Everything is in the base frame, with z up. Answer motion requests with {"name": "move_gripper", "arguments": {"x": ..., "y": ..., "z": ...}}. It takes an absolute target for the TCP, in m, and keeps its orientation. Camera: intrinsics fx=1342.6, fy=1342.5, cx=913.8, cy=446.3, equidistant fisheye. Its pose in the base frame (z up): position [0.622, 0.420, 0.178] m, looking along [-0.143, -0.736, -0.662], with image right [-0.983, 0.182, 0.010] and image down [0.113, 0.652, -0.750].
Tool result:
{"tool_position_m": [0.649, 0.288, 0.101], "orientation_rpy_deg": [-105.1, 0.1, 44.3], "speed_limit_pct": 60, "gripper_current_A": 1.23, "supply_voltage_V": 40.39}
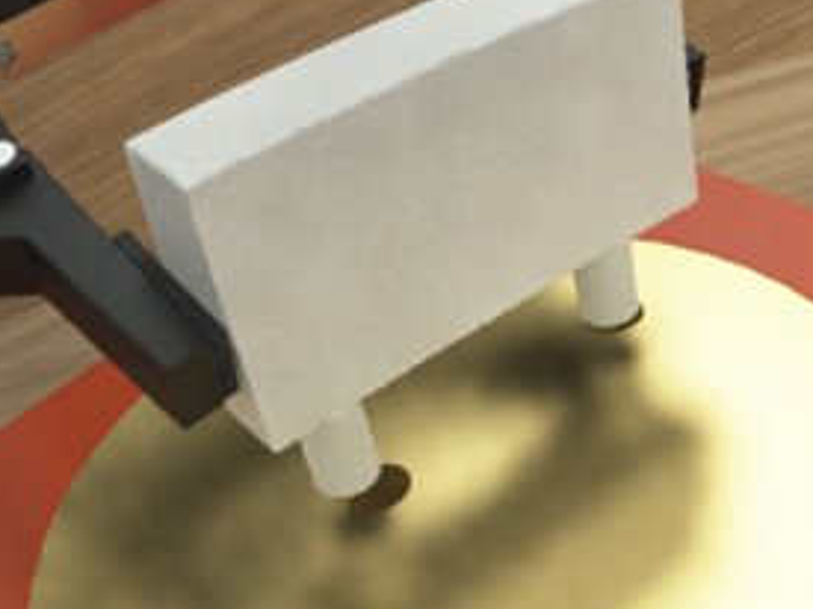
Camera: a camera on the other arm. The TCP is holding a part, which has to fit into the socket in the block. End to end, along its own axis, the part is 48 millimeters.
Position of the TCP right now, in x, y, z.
[0.649, 0.288, 0.101]

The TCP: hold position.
{"name": "move_gripper", "arguments": {"x": 0.649, "y": 0.288, "z": 0.101}}

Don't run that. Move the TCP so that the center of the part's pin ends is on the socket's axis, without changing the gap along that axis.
{"name": "move_gripper", "arguments": {"x": 0.648, "y": 0.285, "z": 0.101}}
